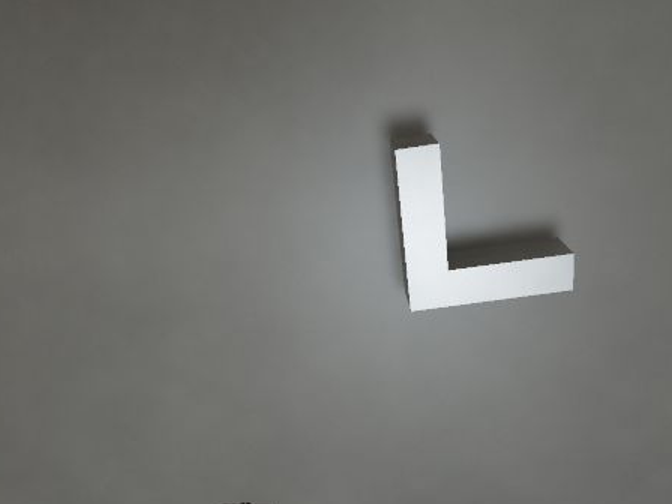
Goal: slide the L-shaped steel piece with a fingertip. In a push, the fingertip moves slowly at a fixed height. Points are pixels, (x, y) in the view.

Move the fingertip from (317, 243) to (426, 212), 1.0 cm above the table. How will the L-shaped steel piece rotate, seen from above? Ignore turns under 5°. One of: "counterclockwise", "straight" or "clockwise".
clockwise
